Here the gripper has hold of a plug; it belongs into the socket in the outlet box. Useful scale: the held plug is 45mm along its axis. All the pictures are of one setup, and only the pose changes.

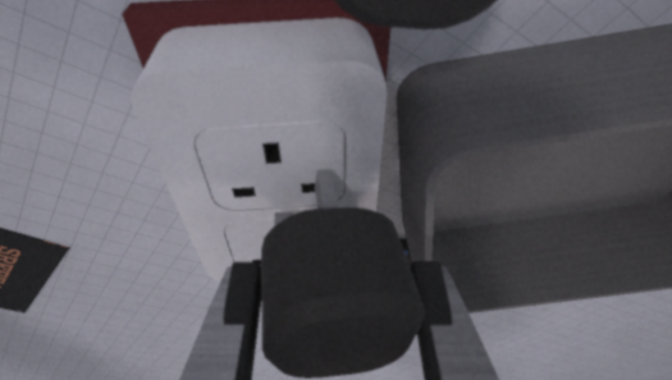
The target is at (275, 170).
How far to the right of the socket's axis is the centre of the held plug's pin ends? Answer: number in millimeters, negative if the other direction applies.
14
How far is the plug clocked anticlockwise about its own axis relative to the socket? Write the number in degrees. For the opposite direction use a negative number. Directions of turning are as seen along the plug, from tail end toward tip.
-7.9
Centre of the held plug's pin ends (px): (319, 194)
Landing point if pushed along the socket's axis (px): (319, 189)
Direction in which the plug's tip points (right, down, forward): [-0.13, -0.58, 0.81]
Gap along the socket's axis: 2 mm

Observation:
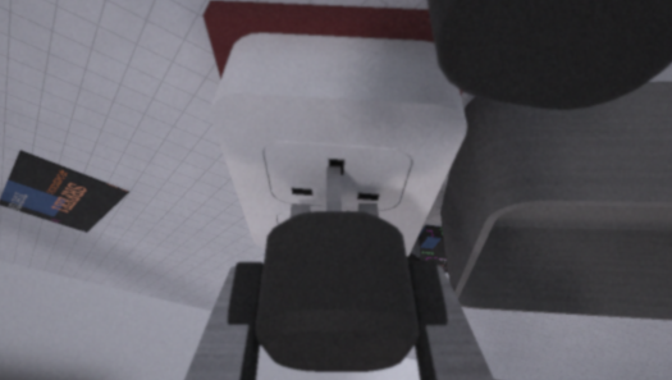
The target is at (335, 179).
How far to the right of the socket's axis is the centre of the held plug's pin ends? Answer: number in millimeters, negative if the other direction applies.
0
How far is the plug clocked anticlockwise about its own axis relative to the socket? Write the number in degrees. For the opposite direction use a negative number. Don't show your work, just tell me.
2.1
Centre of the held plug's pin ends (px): (333, 189)
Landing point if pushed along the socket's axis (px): (334, 183)
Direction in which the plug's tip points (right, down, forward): [0.02, -0.66, 0.75]
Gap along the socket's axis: 2 mm

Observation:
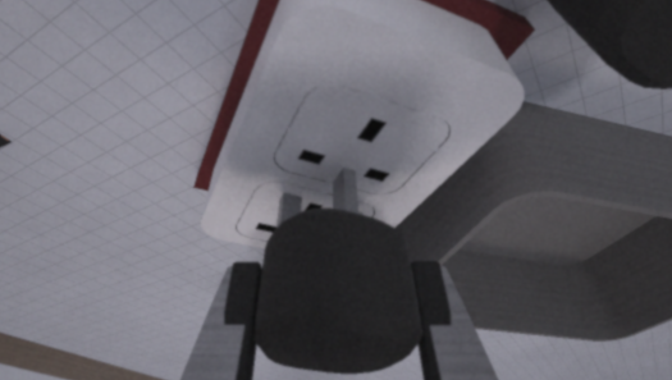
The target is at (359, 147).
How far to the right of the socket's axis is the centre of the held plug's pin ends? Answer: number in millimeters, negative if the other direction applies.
-9
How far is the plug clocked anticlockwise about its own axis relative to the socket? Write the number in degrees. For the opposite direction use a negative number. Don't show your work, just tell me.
0.7
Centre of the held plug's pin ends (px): (333, 189)
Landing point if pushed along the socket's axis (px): (333, 183)
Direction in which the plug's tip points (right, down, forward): [0.02, -0.66, 0.75]
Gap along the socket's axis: 2 mm

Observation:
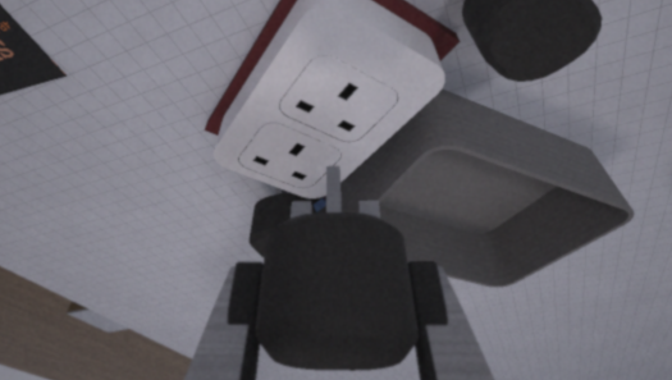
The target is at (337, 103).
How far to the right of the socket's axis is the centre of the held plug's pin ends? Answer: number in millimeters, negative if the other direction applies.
-2
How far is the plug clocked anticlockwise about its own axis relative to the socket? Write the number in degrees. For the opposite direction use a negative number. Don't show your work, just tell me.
35.1
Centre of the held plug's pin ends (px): (334, 187)
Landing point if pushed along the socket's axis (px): (332, 84)
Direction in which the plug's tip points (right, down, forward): [0.02, -0.69, 0.72]
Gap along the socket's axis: 52 mm

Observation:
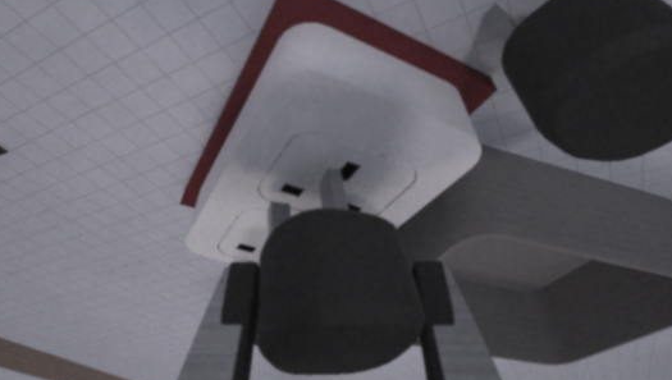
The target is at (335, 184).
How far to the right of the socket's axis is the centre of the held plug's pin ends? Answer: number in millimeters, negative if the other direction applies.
-5
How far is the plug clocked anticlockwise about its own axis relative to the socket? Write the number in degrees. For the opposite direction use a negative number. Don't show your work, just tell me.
7.0
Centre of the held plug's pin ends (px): (320, 191)
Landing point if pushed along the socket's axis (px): (320, 184)
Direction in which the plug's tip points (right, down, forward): [-0.12, -0.63, 0.77]
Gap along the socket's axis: 3 mm

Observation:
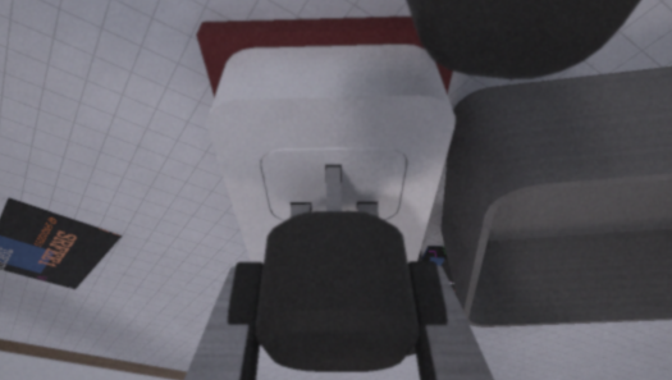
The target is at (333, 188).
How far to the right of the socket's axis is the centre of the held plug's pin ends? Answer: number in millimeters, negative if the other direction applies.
0
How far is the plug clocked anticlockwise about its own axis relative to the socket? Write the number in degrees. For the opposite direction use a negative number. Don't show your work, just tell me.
0.0
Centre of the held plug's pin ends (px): (333, 189)
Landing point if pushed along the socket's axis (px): (333, 188)
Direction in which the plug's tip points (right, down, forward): [0.02, -0.66, 0.75]
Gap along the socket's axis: 0 mm

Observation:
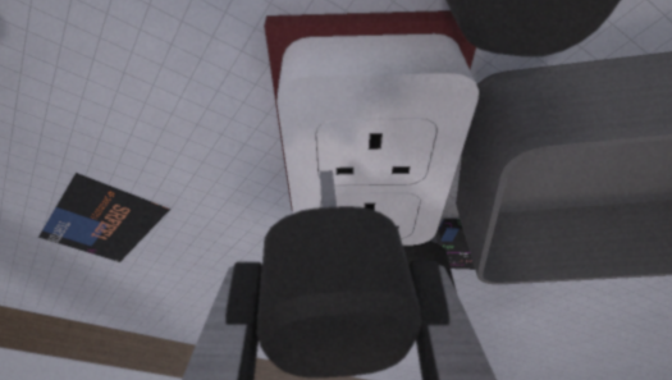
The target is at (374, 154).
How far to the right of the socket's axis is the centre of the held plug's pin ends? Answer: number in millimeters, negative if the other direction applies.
-17
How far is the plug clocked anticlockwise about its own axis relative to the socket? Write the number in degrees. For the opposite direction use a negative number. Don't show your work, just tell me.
-0.3
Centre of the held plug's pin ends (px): (326, 195)
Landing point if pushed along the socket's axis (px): (326, 141)
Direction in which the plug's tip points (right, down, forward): [-0.05, -0.56, 0.83]
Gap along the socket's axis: 24 mm

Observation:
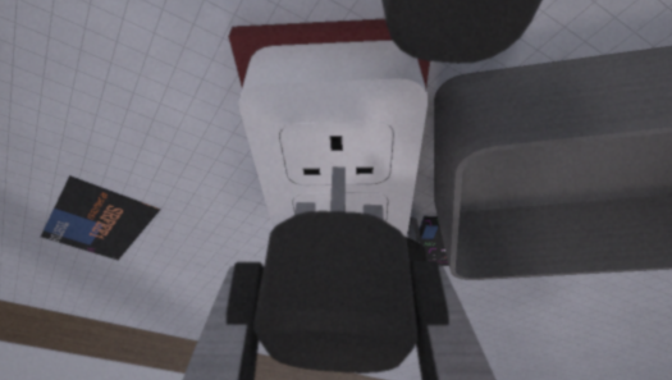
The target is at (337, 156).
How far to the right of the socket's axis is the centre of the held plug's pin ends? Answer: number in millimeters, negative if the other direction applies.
1
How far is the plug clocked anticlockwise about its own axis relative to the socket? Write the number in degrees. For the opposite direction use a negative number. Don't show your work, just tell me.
-1.9
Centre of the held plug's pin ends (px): (339, 188)
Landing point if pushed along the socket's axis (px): (338, 126)
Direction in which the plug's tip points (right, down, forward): [0.07, -0.67, 0.74]
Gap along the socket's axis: 28 mm
